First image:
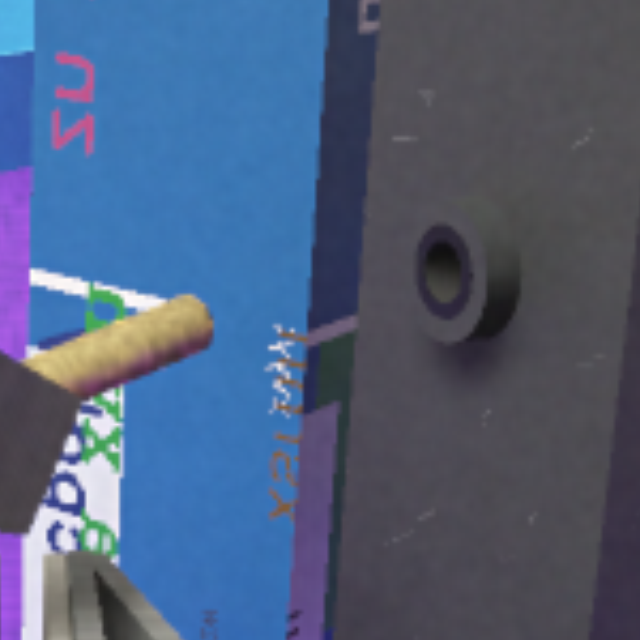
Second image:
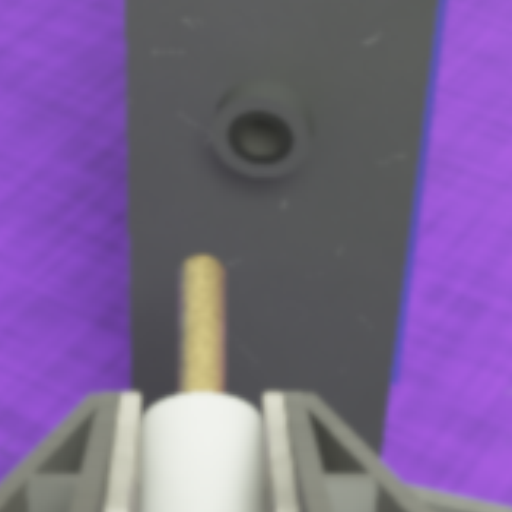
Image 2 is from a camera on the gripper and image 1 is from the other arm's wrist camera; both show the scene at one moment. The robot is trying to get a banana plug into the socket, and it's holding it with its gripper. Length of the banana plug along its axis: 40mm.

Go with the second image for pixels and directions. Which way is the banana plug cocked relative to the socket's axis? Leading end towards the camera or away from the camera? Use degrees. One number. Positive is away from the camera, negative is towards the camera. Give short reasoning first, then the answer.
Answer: Leading end at (201, 265)
20 mm back along its center line: (201, 447)
If it were straight, that would be at (163, 417)
The difference has a component of 26.1 px away from the camera
At about 8.01 px/mm, that's 26.1 / 8.01 = 3.3 mm
Its rear end leans asin(3.3 / 20) = 9° that way, so its leading end points towards the camera
So: -9
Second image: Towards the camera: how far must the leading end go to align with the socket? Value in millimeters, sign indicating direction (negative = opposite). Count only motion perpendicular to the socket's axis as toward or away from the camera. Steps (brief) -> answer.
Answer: The second image: leading end at (201, 265), socket at (260, 138)
The first image: leading end at (200, 319), socket at (443, 271)
Let g be the gap along the axis, d the offset away from the second image's camera, and s the offset to the right in the second image
s ≈ -2.6 mm
In the second image it looks 12.6 mm out along the axis: 0.6 g + 0.8 d + 0.01 s = 12.6
In the first image it looks 1.4 mm across the axis (down is positive): 0.89 d + 0.45 s = 1.4
Solving: g = 17.2 mm, d = 2.9 mm
So: 2.9
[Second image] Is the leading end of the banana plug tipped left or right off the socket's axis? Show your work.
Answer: Leading end at (201, 265)
20 mm back along its center line: (201, 447)
If it were straight, that would be at (163, 417)
The difference has a component of 44.6 px right
At about 11.77 px/mm, that's 44.6 / 11.77 = 3.8 mm
Its rear end leans asin(3.8 / 20) = 11° that way, so its leading end points left
So: left
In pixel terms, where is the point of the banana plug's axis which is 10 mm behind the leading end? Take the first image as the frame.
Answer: (80, 369)
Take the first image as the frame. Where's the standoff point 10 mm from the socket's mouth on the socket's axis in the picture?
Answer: (319, 285)
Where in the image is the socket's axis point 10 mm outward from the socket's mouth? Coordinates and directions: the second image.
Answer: (245, 200)
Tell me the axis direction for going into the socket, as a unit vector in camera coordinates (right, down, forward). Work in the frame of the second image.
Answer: [0.16, -0.67, 0.72]
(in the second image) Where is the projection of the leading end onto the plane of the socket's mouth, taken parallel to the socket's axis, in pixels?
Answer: (230, 153)
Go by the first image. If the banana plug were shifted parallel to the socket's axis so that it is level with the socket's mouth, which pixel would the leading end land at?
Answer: (415, 294)
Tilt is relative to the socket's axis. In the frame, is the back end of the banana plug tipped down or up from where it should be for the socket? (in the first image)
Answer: down
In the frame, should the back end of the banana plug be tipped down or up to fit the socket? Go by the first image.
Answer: up
